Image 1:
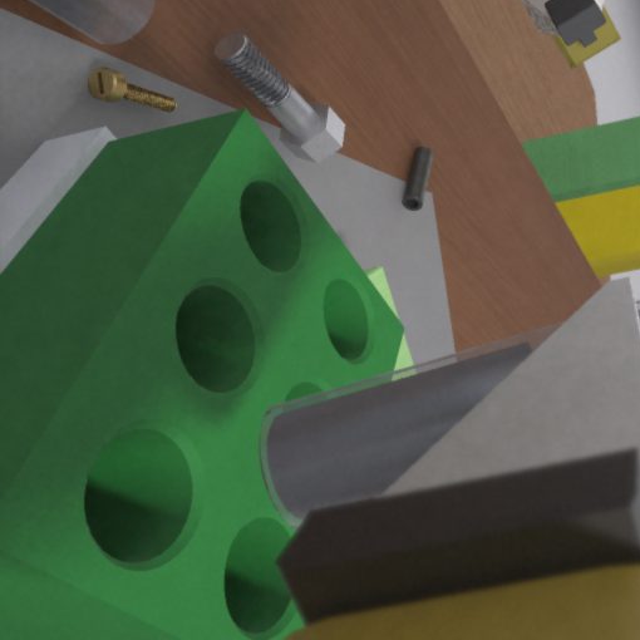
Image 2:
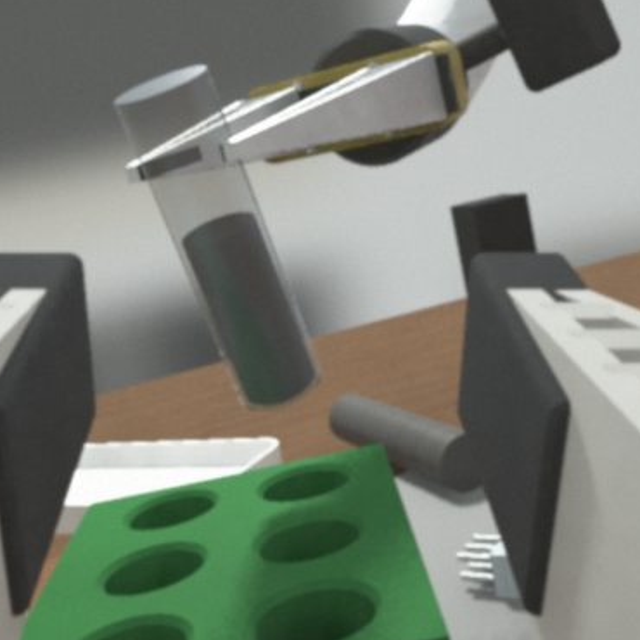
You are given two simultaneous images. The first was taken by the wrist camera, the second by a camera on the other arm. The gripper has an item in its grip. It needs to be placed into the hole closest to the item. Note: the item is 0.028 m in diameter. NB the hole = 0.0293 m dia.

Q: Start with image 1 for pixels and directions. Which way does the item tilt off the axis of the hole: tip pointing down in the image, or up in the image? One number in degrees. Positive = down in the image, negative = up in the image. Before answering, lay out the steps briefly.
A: Tip at (285, 468)
30 mm back along its center line: (420, 427)
If it were straight, that would be at (411, 447)
The difference has a component of 19.1 px up in the image
At about 4.61 px/mm, that's 19.1 / 4.61 = 4.1 mm
Its tail end leans asin(4.1 / 30) = 8° that way, so its tip points down in the image
So: 8
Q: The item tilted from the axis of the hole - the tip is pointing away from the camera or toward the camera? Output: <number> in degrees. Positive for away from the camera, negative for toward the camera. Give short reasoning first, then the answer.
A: If it were straight, the item would be seen about 55° from end-on
It's seen about 70° from end-on
Its tail end leans 70 - 55 = 15° away from the camera, so its tip points toward the camera
So: -15
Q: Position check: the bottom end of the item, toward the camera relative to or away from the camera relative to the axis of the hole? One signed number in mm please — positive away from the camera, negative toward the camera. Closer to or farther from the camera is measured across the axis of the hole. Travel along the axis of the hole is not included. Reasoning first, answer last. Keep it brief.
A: Image 1: tip at (285, 468), hole at (150, 492)
Image 2: tip at (281, 388), hole at (304, 481)
Let g be the gap along the axis, d the offset away from image 1's camera, and s the offset downward in image 1
s ≈ -0.5 mm
In image 1 it looks 24.7 mm out along the axis: 0.73 g + 0.68 d = 24.7
In image 2 it looks 30.7 mm out along the axis: 0.94 g - 0.17 d + 0.28 s = 30.7
Solving: g = 33.0 mm, d = 0.9 mm
So: 0.9
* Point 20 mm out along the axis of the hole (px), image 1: (229, 479)
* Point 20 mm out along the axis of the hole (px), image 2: (291, 424)
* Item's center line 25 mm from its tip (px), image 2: (255, 323)
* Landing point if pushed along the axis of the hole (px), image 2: (302, 483)
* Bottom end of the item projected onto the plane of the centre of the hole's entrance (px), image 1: (154, 489)
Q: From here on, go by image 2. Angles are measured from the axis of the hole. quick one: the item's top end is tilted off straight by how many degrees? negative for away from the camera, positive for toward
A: +15°
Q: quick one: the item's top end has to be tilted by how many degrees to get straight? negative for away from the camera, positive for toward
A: -15°
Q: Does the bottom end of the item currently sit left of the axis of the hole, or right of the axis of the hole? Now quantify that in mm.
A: 0.6 mm left
